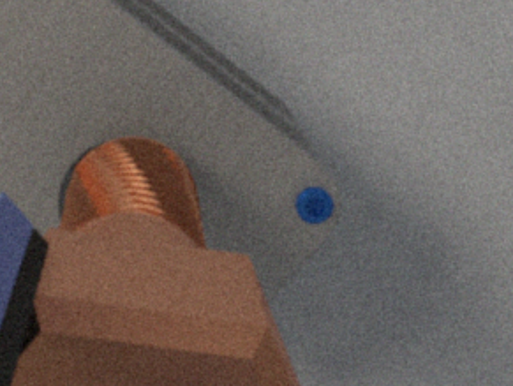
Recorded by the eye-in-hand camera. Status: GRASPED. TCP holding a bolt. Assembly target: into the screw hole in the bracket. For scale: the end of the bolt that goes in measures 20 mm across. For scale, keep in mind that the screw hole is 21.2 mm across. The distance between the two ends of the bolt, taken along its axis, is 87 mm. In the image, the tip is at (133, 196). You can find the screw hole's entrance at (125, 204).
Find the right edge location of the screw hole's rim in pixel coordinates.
(192, 206)

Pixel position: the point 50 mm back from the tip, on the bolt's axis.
(128, 323)

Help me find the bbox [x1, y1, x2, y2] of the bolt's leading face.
[74, 139, 192, 252]

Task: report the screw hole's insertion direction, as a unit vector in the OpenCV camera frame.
[0.00, -0.25, 0.97]

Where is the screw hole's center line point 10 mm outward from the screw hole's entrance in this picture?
(124, 223)

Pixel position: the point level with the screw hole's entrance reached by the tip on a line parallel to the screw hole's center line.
(133, 190)

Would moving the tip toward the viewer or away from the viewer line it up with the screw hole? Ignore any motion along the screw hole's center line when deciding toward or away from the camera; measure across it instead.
Away

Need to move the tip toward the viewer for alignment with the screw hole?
No

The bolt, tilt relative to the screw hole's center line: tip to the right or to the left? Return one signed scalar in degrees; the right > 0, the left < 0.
0
